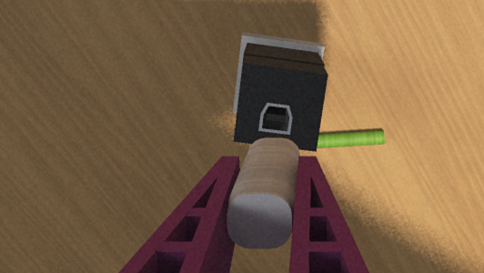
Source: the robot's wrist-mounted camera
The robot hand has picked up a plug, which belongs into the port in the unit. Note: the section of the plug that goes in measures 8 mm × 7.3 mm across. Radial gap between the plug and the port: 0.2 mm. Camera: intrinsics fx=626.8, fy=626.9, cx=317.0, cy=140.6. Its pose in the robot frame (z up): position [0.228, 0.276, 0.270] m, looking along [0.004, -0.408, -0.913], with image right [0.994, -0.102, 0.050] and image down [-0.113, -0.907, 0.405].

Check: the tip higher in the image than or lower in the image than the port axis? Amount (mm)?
0 mm
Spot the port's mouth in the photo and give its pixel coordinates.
[276, 118]
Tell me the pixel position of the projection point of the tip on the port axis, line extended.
[277, 147]
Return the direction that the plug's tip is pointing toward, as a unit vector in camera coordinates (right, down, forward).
[0.00, -0.25, 0.97]
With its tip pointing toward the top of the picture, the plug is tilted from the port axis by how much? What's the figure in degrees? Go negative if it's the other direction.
-0.8
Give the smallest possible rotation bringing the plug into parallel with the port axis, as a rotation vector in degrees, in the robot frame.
[1, 4, -1]
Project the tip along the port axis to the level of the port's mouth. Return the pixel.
[276, 118]
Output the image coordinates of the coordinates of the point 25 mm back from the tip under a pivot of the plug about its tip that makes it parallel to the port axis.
[278, 177]
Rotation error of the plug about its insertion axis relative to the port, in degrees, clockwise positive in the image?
-8.4
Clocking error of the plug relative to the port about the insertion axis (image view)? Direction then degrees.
CCW 8.4 deg
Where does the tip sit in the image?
[277, 147]
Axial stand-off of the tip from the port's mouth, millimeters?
Hard to tell when looking along the axis: about 26 to 47 mm. A side view would settle it.
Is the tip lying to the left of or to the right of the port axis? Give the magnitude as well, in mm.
0 mm
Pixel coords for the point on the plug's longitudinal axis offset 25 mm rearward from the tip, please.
[270, 176]
